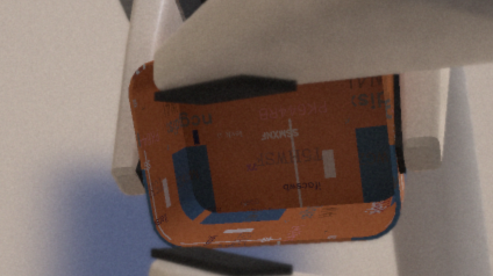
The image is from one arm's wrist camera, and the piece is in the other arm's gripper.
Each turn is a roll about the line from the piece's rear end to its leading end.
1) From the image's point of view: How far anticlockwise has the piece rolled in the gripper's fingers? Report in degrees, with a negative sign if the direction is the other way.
0
